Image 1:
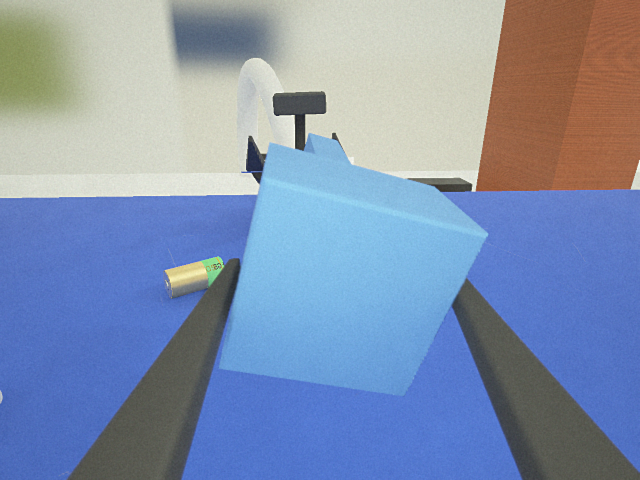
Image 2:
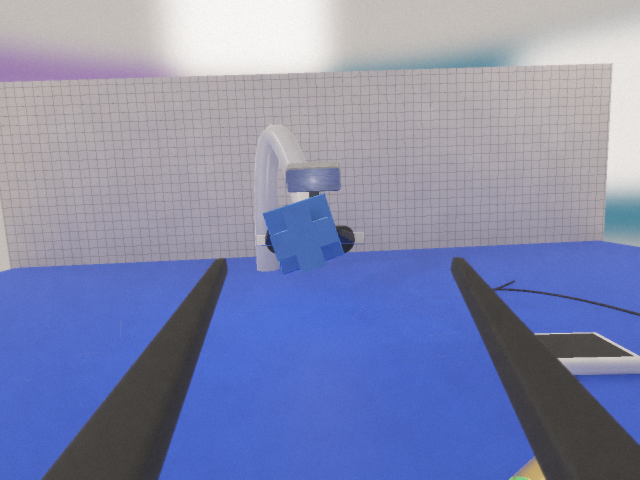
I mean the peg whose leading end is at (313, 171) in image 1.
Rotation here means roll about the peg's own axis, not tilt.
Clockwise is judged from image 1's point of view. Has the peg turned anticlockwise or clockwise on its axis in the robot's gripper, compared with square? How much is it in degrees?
clockwise, 16.7°
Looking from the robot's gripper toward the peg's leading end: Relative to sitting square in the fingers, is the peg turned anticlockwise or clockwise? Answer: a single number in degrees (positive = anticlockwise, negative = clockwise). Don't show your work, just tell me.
-16.7
